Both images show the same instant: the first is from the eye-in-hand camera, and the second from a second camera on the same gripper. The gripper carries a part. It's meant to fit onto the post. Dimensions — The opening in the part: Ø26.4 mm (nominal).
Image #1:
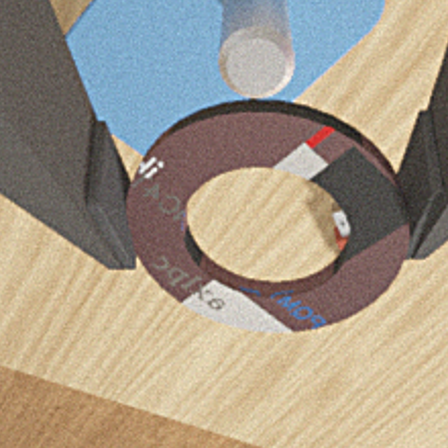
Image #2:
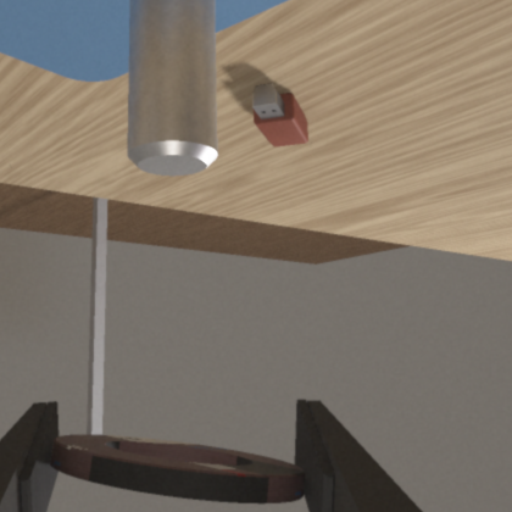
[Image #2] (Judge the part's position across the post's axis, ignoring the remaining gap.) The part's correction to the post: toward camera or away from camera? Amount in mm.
Toward camera, 2 mm.
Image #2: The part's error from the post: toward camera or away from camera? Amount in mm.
Away from camera, 2 mm.
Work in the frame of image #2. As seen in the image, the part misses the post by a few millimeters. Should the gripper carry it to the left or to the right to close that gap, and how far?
To the left, 1 mm
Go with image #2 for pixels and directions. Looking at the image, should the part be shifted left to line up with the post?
Yes
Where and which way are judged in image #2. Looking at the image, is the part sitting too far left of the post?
No
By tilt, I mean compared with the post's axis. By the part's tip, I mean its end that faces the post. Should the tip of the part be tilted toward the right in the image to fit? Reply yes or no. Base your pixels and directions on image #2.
no
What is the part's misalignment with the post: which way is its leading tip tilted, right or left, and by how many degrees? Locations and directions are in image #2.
Right, 7 degrees
